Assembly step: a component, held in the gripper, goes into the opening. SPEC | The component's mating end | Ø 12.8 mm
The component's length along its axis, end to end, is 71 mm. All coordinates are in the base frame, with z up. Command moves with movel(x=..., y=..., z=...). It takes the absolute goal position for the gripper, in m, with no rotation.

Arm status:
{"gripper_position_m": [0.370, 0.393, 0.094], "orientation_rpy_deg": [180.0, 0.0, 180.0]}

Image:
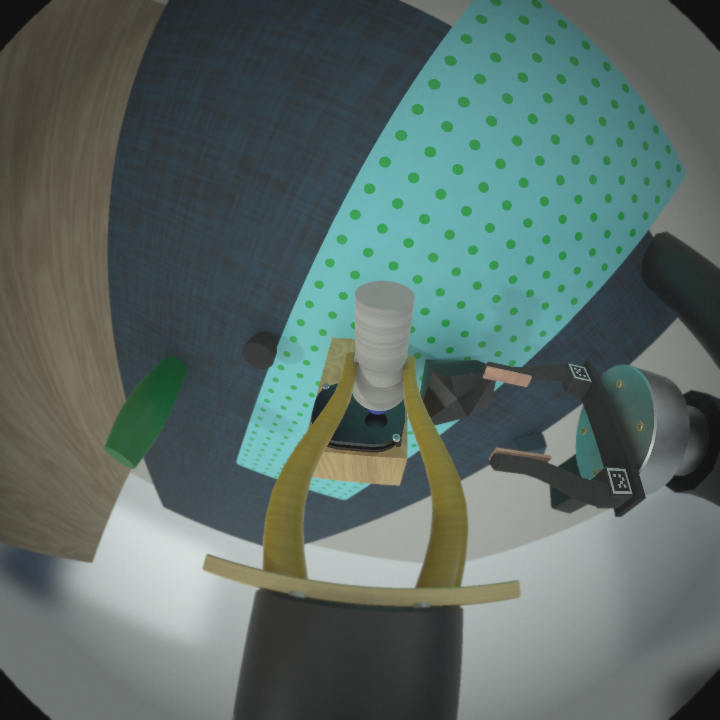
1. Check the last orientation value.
[180.0, 0.0, 180.0]

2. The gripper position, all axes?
[0.370, 0.393, 0.094]
